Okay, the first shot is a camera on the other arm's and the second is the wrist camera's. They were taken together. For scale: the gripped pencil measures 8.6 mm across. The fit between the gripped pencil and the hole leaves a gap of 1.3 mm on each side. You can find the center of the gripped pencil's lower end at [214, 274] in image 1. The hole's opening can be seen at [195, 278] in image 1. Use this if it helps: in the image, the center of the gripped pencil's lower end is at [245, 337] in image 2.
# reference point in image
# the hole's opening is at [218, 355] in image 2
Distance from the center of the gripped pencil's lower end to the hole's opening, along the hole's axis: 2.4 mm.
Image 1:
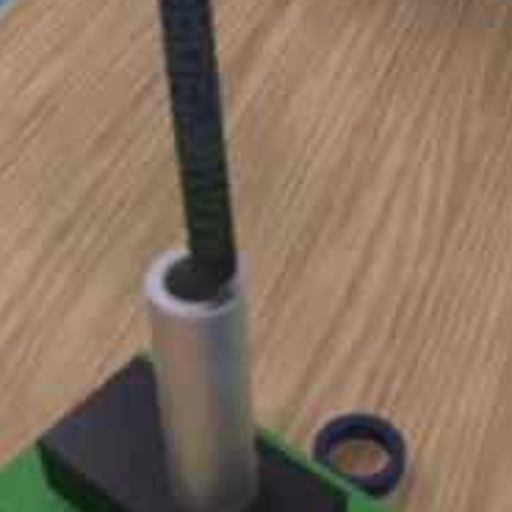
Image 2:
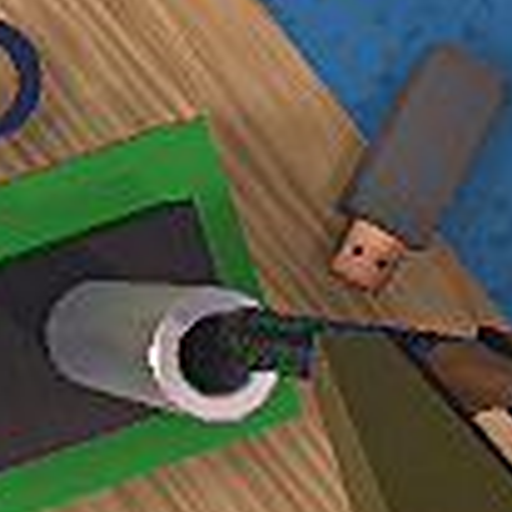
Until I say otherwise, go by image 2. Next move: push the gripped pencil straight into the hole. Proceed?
No. Tilt the gripped pencil's tail end 3.9° away from the camera, pivoting on its leading end. Move the gripped pencil 3.0 mm down in the image and 2.6 mm toward the camera. Then guide it straight in.
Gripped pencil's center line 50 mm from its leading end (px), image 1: [187, 32]
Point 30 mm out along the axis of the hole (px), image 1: [184, 150]
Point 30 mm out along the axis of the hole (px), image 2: [300, 369]
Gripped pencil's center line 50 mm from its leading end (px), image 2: [374, 360]
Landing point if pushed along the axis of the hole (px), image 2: [239, 336]
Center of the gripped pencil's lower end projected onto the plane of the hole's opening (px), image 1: [215, 283]
